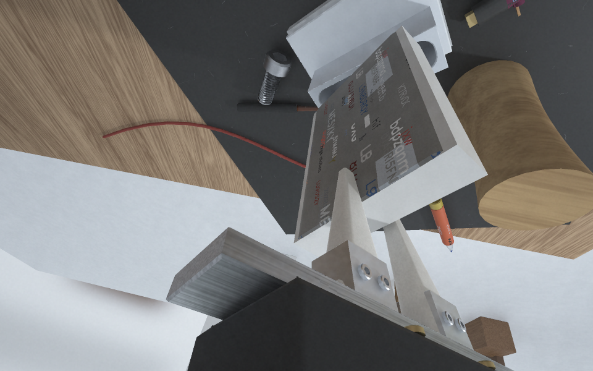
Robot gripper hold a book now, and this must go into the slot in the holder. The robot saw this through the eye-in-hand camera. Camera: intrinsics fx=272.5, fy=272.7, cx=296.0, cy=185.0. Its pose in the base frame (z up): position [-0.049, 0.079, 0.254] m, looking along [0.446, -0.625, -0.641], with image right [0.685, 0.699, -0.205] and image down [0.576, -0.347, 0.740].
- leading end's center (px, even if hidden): (360, 84)
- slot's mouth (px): (371, 80)
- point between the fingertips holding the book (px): (365, 187)
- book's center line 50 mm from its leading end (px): (363, 122)
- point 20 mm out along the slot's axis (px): (371, 95)
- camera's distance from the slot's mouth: 21.9 cm
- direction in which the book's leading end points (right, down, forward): [0.13, -0.71, 0.69]
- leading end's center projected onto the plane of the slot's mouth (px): (360, 81)
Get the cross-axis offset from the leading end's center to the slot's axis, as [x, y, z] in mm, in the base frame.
[4.7, 6.5, 0.0]
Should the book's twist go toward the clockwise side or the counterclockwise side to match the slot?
clockwise
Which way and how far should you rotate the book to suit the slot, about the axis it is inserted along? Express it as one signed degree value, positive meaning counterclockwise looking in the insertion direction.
-18°
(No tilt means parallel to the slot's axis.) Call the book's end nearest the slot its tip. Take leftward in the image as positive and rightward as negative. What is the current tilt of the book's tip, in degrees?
5°
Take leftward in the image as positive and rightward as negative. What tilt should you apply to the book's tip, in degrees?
-5°
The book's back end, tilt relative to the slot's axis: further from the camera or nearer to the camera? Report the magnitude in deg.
nearer, 3°
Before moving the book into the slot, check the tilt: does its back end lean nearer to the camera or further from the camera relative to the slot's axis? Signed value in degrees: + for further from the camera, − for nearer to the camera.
-3
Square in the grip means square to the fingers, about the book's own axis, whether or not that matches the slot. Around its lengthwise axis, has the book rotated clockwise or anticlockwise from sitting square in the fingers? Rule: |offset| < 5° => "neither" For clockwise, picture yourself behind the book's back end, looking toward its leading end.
neither
